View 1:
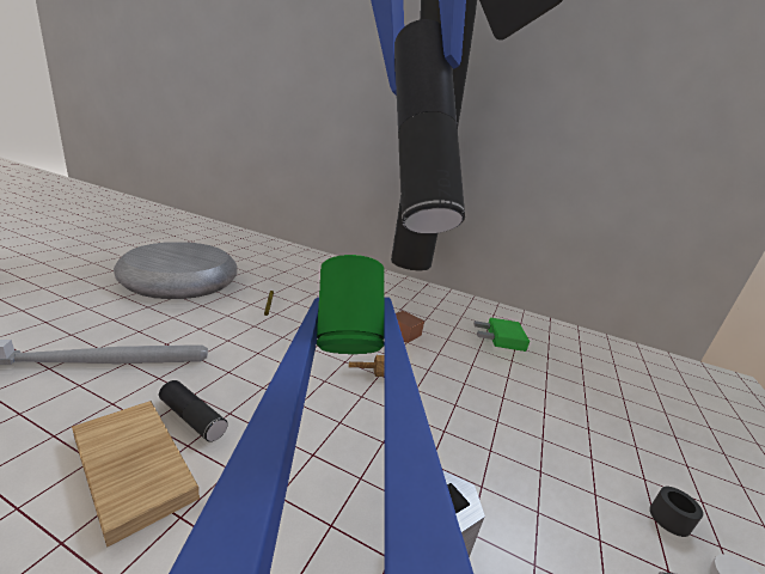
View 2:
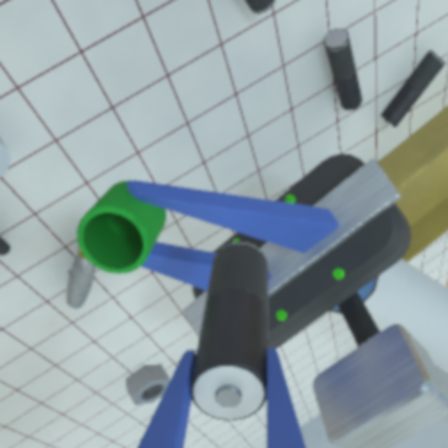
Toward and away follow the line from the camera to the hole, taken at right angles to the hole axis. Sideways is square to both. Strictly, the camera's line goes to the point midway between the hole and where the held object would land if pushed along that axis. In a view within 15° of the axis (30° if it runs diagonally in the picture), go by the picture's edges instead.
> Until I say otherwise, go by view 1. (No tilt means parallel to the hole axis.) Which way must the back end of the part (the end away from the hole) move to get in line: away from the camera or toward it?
Away from the camera

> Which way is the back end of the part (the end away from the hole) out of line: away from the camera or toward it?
Toward it

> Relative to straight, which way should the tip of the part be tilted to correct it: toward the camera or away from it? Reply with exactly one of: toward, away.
toward

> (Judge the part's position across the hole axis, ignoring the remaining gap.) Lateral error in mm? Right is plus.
20.7 mm

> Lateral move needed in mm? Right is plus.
-20.7 mm

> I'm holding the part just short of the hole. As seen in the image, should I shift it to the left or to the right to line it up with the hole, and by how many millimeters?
To the left, 20.7 mm

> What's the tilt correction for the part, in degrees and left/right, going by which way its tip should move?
2° left

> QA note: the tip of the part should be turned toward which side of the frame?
Left

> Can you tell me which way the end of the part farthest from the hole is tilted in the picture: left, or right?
Left

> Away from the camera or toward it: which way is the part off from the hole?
toward

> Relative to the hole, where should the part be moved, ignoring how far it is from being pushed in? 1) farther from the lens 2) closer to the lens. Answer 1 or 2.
1

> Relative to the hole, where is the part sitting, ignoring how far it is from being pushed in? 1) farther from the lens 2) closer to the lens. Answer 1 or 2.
2
